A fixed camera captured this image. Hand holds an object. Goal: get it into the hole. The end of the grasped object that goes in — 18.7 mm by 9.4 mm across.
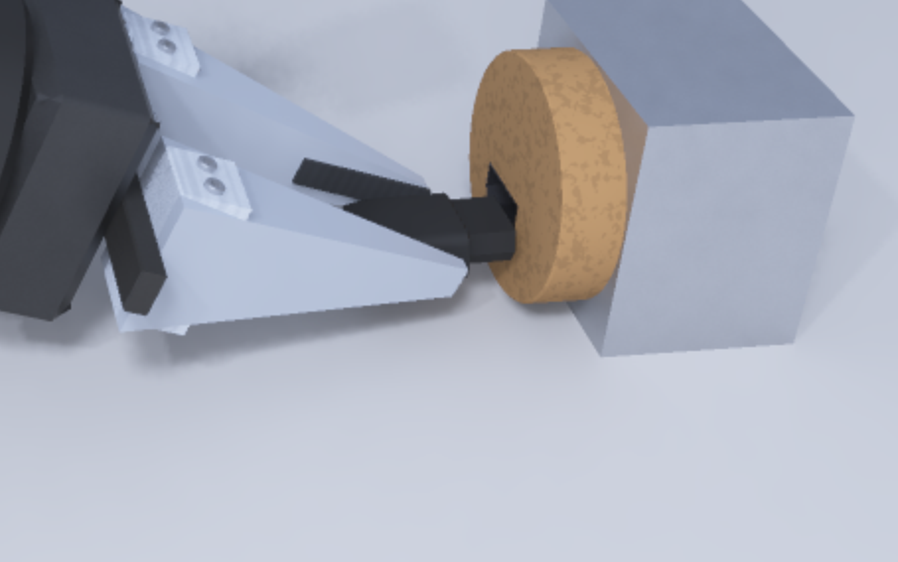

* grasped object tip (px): (505,230)
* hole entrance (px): (500,202)
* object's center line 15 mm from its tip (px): (443,235)
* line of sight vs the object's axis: 75 deg
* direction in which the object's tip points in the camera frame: [1.00, -0.09, 0.03]
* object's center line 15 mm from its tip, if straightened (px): (445,233)
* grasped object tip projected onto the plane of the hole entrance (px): (510,229)
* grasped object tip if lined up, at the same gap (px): (494,202)
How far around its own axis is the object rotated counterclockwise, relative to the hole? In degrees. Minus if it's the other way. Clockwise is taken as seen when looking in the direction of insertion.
6
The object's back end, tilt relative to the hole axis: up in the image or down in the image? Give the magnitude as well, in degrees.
2 deg down
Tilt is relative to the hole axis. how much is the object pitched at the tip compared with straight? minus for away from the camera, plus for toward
+6°
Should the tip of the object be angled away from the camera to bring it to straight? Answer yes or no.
yes
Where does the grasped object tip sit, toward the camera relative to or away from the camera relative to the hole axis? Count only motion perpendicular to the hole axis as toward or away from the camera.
toward
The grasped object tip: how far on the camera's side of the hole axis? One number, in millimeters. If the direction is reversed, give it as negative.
5.6
